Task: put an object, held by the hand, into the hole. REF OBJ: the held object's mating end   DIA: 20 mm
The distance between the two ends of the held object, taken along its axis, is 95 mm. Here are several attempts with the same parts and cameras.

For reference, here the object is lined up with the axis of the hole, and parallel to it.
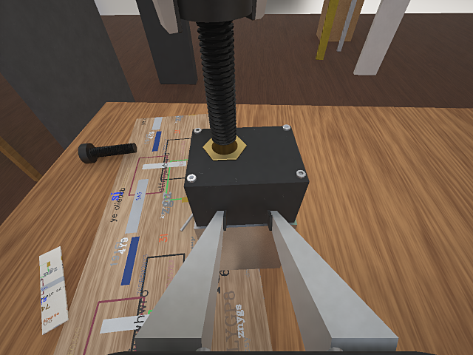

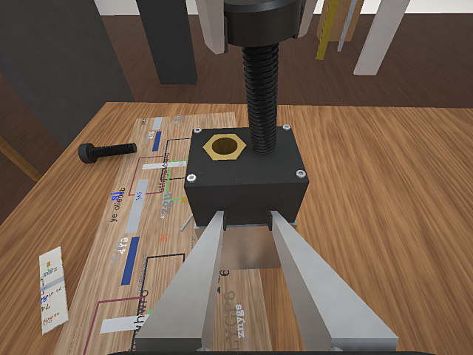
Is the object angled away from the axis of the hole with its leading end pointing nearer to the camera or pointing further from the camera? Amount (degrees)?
Further, 3 degrees
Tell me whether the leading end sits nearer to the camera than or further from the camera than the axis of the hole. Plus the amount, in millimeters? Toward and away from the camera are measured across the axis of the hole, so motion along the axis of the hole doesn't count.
Nearer, 2 mm
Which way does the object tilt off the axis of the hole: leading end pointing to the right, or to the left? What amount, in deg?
Right, 6 degrees
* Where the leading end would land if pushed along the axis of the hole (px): [263, 147]
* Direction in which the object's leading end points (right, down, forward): [0.12, 0.61, 0.78]

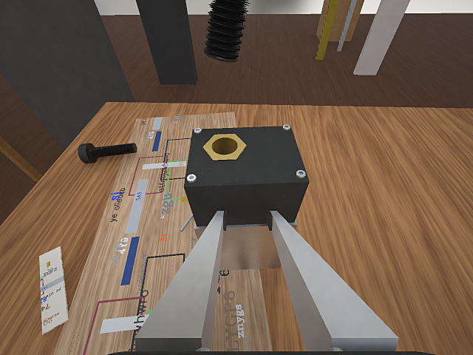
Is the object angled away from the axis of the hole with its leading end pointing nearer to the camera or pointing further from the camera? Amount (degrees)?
Nearer, 6 degrees
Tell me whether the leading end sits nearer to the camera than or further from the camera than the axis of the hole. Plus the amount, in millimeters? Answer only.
Nearer, 5 mm
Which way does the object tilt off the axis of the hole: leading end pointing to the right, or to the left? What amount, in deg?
Left, 15 degrees
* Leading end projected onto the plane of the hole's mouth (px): [227, 149]
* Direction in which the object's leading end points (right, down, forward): [-0.22, 0.72, 0.66]

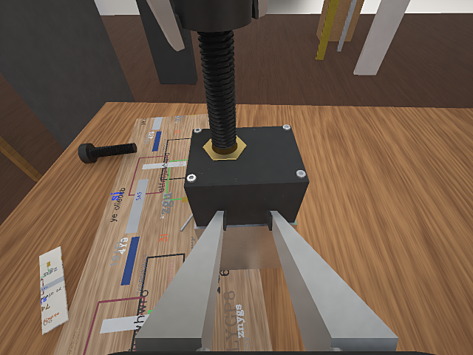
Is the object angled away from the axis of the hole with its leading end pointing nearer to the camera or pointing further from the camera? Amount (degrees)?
0 degrees
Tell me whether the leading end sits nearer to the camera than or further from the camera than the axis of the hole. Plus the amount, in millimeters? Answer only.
0 mm
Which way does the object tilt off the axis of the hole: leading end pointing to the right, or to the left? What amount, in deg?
0 degrees
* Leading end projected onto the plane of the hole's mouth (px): [224, 146]
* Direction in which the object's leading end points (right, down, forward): [0.02, 0.65, 0.76]

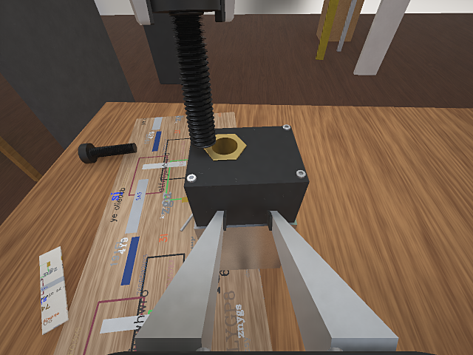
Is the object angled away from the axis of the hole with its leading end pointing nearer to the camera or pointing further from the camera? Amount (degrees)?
Nearer, 14 degrees
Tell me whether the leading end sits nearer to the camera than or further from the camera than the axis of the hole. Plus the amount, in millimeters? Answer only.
Nearer, 3 mm
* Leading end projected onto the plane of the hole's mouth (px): [205, 150]
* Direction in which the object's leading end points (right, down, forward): [0.03, 0.81, 0.58]

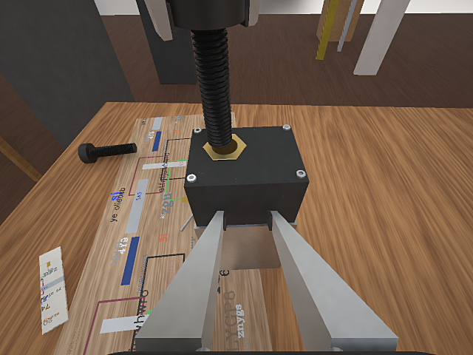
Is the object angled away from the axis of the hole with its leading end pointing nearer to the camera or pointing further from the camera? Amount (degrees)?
0 degrees
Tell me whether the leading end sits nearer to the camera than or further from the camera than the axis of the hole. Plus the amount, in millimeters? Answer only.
Further, 1 mm
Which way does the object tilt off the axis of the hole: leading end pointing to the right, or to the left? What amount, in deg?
0 degrees
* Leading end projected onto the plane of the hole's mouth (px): [220, 145]
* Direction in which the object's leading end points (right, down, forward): [0.02, 0.65, 0.76]

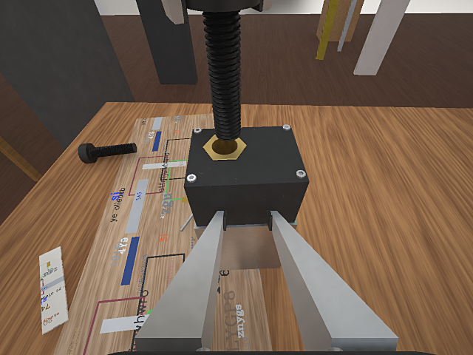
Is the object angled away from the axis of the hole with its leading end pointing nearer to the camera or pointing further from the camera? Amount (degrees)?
0 degrees
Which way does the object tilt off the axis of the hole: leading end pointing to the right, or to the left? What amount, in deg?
0 degrees
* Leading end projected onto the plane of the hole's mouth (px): [228, 145]
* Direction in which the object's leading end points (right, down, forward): [0.02, 0.65, 0.76]
